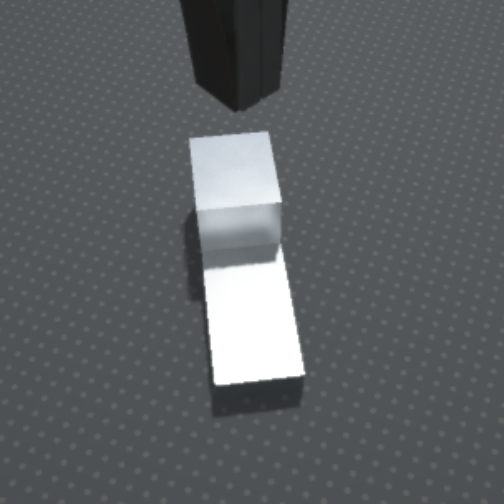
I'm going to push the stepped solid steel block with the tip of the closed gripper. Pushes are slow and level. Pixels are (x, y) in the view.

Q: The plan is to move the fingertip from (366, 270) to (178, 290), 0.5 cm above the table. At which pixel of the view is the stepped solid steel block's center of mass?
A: (240, 241)

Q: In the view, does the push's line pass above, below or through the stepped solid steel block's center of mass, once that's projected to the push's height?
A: Below it

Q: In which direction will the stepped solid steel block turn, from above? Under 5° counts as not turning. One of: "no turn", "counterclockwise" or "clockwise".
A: clockwise
